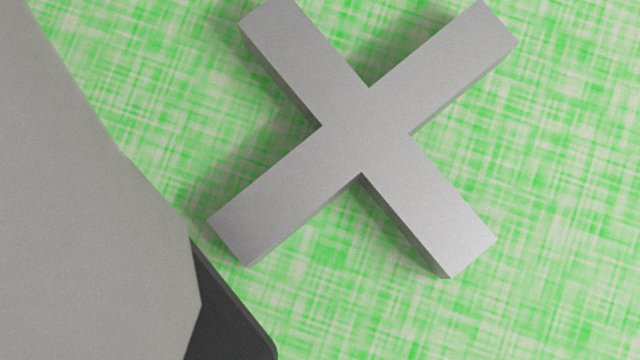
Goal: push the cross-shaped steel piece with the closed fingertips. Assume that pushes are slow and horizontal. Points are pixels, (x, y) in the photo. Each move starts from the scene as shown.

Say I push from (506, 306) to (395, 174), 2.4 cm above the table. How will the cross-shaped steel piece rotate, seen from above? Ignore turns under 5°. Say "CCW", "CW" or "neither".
neither

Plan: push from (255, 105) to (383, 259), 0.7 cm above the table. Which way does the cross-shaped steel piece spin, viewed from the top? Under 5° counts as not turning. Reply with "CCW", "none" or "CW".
CCW

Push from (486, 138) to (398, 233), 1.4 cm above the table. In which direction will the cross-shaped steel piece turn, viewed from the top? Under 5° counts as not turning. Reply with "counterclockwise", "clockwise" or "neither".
clockwise

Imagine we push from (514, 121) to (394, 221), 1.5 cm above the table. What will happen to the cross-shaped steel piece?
It slides, and turns clockwise by about 20° (seen from above).

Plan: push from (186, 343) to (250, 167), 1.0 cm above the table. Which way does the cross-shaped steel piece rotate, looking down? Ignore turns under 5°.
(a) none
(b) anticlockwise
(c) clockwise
c

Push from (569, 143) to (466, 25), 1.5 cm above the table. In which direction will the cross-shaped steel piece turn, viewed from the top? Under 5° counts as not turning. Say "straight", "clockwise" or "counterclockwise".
counterclockwise

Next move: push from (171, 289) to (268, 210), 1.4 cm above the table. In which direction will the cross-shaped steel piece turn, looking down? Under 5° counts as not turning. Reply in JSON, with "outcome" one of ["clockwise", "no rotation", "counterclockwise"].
{"outcome": "no rotation"}

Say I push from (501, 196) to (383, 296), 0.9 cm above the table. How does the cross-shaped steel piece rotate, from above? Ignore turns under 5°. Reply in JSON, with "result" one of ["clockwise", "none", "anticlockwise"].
{"result": "clockwise"}
